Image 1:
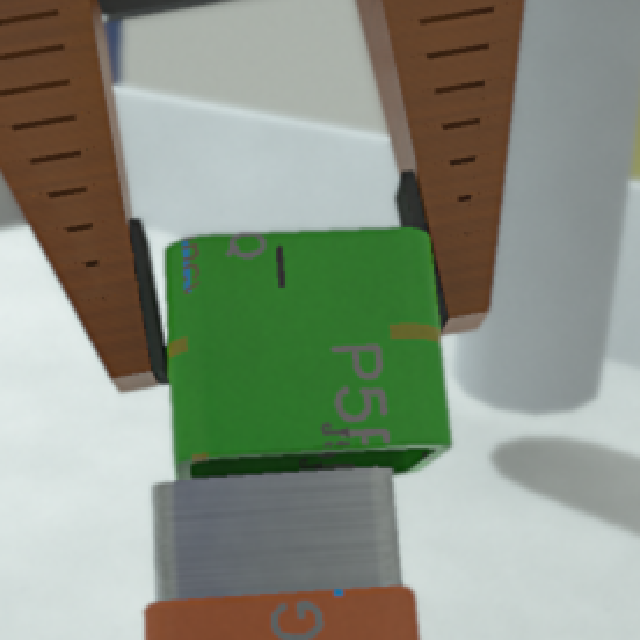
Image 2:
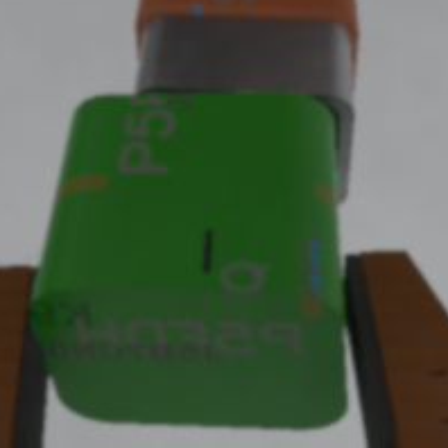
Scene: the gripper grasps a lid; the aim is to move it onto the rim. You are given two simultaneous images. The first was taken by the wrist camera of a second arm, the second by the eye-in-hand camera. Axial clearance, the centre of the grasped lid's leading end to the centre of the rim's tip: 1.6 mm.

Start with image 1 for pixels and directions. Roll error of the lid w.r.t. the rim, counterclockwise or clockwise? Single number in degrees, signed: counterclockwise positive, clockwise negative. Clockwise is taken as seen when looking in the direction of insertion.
4.7

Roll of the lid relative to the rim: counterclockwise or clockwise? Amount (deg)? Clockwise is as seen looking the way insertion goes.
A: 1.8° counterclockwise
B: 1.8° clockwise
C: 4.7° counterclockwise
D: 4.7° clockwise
C

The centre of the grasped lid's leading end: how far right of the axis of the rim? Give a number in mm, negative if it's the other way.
3.4

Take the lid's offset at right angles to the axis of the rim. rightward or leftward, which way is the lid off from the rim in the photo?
rightward
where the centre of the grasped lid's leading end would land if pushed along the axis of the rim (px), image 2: (208, 149)
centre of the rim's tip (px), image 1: (272, 487)
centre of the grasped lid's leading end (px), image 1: (306, 468)
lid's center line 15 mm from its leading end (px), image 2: (196, 304)
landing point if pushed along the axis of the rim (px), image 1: (307, 484)
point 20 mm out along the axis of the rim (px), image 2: (233, 344)

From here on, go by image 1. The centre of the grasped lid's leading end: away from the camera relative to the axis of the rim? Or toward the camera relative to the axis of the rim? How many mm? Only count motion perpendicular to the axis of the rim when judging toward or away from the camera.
0.2 mm away
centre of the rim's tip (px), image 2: (242, 150)
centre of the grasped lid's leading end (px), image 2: (207, 162)

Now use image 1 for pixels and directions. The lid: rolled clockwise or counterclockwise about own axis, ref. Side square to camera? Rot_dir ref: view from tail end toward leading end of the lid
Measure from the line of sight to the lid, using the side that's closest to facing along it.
counterclockwise

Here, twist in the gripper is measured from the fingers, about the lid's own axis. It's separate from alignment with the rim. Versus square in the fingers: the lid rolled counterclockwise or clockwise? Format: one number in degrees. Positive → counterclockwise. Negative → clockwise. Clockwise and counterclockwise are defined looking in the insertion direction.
4.7
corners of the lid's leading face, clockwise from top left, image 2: (64, 92), (332, 88), (338, 228), (99, 226)
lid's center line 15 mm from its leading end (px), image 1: (295, 318)
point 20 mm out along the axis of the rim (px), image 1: (259, 288)

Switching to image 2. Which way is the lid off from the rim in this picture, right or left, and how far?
Left, 3.4 mm

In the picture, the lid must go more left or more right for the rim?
More right
